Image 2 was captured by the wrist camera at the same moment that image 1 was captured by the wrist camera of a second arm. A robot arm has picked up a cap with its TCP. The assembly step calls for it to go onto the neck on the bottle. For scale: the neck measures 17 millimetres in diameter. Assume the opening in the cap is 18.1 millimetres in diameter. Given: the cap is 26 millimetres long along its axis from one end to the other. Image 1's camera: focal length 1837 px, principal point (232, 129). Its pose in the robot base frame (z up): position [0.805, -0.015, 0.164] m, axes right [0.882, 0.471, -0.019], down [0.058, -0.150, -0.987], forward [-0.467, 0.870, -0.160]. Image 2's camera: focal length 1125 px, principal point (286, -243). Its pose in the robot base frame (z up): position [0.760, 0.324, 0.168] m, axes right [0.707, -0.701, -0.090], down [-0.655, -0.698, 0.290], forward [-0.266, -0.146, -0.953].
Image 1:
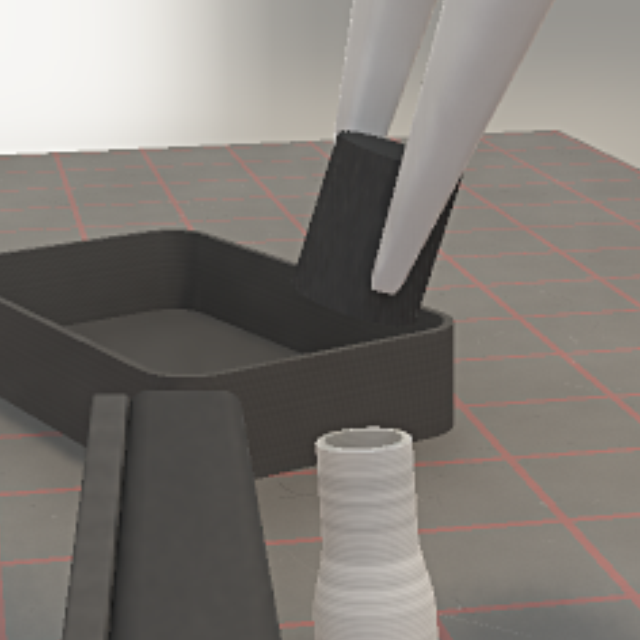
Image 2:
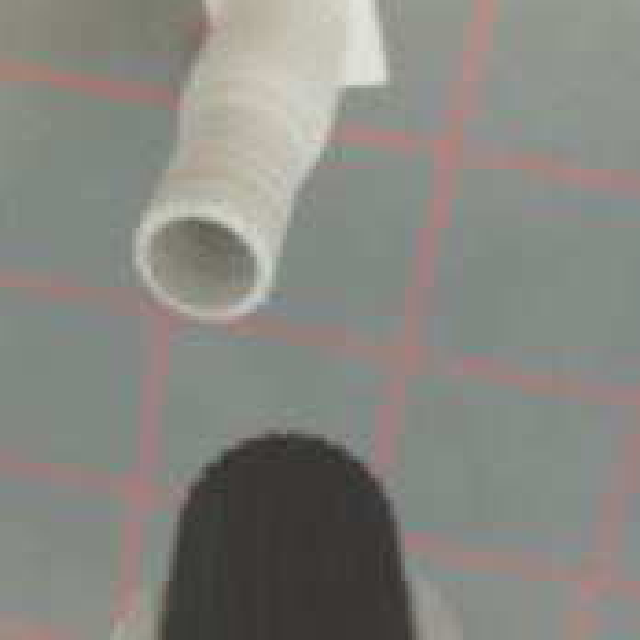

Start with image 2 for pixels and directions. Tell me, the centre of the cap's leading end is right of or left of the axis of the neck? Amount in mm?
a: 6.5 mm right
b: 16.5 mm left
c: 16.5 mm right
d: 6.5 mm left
c
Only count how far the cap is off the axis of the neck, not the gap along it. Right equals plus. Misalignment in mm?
16.5 mm
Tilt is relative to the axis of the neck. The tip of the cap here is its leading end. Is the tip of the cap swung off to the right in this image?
No.
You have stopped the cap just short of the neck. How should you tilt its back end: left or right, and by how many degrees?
Left, 6°
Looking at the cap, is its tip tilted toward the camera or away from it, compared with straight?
away
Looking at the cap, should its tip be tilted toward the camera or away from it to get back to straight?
toward
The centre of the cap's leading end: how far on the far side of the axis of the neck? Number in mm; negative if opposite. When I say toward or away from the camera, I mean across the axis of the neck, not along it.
2.5
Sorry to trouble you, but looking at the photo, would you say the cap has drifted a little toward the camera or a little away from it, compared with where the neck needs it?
away
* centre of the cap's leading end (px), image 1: (353, 301)
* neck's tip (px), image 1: (363, 438)
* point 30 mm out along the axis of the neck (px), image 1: (353, 270)
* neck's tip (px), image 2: (202, 264)
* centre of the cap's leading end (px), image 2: (286, 542)
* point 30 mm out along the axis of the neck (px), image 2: (120, 493)
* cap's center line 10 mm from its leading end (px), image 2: (286, 622)
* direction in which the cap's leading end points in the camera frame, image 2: [0.00, 0.00, 1.00]
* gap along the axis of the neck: 27.3 mm
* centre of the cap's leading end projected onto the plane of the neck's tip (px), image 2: (329, 323)
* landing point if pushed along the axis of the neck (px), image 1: (363, 463)
